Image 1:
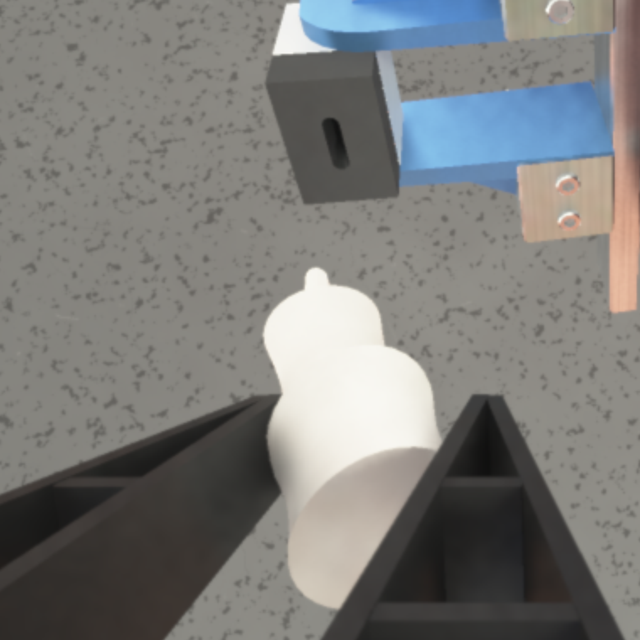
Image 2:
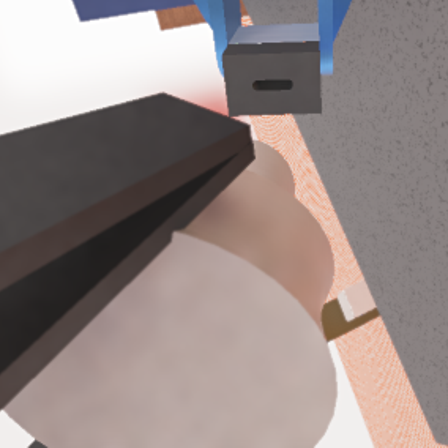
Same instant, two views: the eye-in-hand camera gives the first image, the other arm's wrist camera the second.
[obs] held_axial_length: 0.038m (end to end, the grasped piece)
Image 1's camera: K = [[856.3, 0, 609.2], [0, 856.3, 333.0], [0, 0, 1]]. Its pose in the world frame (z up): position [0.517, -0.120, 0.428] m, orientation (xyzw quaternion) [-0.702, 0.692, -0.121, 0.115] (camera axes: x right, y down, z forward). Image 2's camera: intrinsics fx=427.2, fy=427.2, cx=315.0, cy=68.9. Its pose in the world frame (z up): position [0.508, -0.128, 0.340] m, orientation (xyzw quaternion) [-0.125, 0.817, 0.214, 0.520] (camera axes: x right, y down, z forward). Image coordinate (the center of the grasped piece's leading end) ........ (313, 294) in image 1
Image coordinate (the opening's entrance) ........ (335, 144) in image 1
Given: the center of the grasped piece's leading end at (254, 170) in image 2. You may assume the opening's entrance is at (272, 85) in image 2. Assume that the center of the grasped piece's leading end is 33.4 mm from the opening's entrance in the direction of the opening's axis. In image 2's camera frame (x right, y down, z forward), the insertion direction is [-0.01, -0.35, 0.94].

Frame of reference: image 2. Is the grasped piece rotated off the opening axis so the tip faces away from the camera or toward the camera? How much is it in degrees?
15 degrees away
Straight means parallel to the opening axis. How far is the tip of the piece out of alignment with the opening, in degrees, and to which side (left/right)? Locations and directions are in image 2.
6 degrees, right
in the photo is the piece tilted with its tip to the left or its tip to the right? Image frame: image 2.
right
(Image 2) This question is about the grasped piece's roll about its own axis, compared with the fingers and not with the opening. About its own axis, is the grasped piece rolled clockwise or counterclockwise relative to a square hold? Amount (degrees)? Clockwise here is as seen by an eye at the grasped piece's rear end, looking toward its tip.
18 degrees clockwise
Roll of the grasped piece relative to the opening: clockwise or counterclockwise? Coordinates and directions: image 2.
Clockwise
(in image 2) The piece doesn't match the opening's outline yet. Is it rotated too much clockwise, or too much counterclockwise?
It's rotated too much clockwise.
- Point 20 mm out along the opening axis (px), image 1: (323, 226)
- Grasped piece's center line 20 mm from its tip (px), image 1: (345, 404)
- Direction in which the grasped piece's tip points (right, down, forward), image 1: [-0.40, -0.64, 0.65]
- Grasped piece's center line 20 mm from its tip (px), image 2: (221, 230)
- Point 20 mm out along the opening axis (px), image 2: (263, 127)
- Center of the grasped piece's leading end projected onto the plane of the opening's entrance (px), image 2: (273, 85)
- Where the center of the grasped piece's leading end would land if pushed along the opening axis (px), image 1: (336, 144)
